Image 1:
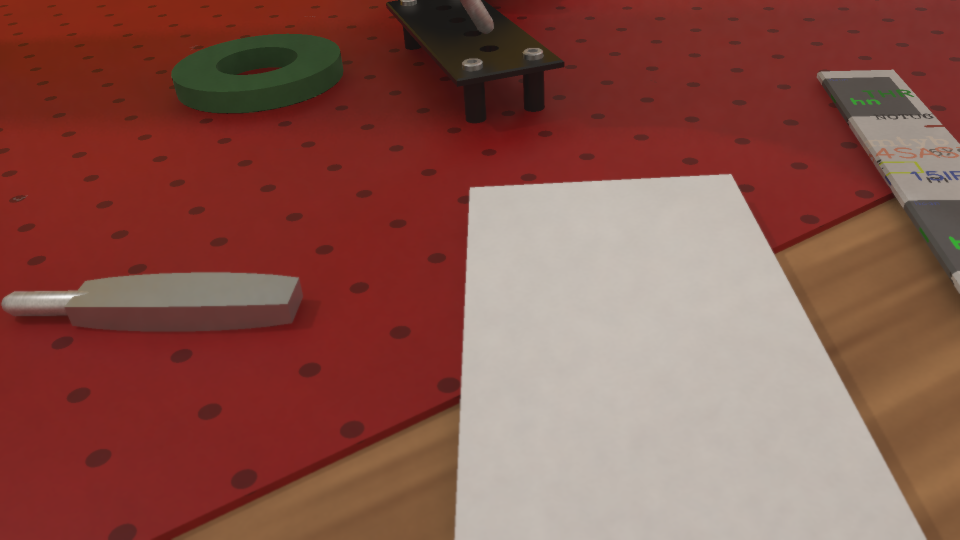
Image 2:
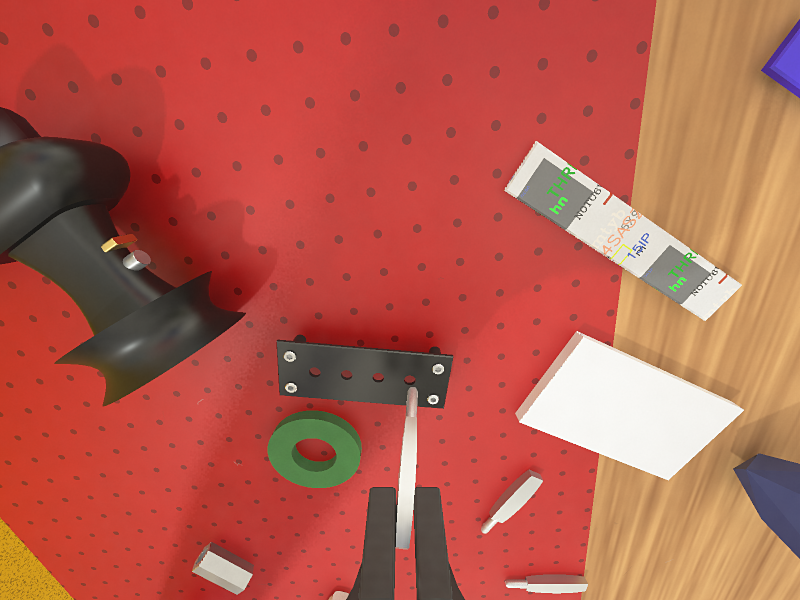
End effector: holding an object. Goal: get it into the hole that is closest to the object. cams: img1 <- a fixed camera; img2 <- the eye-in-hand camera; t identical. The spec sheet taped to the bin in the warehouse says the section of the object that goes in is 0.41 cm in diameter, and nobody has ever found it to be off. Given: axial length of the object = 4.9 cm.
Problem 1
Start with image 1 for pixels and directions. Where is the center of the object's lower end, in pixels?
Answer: (488, 30)

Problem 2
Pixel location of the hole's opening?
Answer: (489, 48)

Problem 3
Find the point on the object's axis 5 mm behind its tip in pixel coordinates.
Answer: (478, 13)

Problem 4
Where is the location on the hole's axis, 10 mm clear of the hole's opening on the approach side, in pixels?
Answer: (486, 6)

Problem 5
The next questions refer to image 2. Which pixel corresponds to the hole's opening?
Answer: (409, 380)

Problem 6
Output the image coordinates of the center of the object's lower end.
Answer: (413, 388)

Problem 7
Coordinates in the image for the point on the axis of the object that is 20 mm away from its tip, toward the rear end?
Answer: (409, 441)

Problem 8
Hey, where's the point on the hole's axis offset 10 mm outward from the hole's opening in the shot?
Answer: (410, 396)

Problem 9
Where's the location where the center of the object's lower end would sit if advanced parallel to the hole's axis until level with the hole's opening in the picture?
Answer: (412, 381)

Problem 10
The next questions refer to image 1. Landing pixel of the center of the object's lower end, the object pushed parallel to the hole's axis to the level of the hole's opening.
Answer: (490, 50)

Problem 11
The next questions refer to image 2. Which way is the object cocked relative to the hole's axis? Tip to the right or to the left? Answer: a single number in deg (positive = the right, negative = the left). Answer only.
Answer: 6.4

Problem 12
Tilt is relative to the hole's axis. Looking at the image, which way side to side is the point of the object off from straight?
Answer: Right

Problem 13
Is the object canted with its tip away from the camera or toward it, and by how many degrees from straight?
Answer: Tip toward the camera, 27.0°

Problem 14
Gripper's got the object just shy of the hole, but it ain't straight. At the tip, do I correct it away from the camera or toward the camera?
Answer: Away

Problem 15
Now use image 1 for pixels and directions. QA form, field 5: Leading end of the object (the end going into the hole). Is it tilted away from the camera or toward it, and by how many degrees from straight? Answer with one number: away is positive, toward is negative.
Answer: 6.4°

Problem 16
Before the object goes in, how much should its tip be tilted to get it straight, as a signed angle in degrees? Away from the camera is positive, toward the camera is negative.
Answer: -6.4°
